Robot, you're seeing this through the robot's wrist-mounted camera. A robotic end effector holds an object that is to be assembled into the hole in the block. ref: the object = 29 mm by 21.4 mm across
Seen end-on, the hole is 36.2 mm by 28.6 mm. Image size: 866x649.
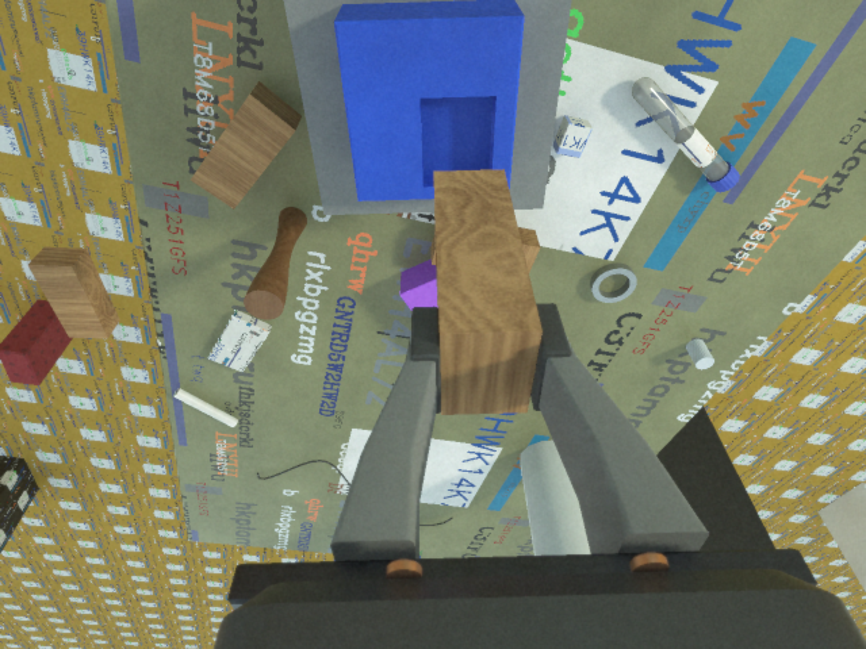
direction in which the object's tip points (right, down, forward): [-0.02, -0.71, 0.71]
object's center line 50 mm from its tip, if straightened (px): [481, 314]
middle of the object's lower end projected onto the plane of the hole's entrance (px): [459, 143]
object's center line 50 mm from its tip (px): [480, 319]
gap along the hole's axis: 52.0 mm
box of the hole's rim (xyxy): [419, 96, 496, 187]
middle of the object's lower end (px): [467, 211]
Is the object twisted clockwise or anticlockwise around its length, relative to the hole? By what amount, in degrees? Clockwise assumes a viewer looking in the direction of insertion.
0.0°
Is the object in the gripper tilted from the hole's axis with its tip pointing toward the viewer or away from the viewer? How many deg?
toward, 2.2°
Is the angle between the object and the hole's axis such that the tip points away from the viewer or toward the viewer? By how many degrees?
toward, 2.2°
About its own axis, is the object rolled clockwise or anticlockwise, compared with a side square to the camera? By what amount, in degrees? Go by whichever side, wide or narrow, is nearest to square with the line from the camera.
clockwise, 7.3°
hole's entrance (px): [457, 144]
